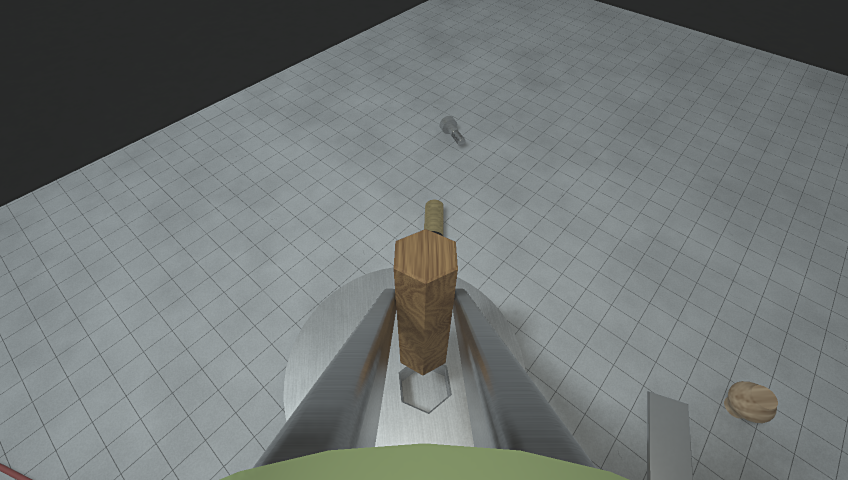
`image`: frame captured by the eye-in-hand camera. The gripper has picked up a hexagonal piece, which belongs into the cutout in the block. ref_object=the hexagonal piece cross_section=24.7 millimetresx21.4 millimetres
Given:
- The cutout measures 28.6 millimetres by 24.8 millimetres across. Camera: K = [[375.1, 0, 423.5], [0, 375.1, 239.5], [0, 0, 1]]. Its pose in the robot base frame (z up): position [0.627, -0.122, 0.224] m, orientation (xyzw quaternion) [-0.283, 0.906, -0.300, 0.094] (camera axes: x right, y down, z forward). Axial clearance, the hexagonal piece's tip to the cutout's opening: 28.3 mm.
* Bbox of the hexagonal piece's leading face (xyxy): [402, 331, 443, 373]
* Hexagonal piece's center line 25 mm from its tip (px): (423, 325)
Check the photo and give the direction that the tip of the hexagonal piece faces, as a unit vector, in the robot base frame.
[-0.05, 0.09, -0.99]
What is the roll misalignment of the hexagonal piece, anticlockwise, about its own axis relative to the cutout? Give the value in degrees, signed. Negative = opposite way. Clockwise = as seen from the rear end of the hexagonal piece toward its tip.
-7.8
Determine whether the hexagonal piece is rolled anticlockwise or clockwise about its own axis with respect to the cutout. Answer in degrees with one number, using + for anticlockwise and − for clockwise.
-7.8
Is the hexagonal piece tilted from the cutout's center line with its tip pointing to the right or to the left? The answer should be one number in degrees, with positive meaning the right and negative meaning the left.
-0.9
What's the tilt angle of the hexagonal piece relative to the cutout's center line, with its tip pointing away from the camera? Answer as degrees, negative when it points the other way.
-6.0
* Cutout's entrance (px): (424, 383)
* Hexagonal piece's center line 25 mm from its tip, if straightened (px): (422, 330)
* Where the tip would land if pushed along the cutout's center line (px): (423, 370)
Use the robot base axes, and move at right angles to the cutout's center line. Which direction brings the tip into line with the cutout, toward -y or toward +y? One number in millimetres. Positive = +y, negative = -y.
+5
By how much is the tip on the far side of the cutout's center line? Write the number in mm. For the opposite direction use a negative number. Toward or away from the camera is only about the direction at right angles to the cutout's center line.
+7
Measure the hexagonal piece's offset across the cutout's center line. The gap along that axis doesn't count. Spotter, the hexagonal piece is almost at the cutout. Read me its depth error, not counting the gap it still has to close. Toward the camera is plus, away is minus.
-7 mm
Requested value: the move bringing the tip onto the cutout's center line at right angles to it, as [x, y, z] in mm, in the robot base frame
[-4.7, 5.3, 0.0]
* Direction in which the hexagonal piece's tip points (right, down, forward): [-0.01, 0.68, 0.74]
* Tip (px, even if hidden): (423, 351)
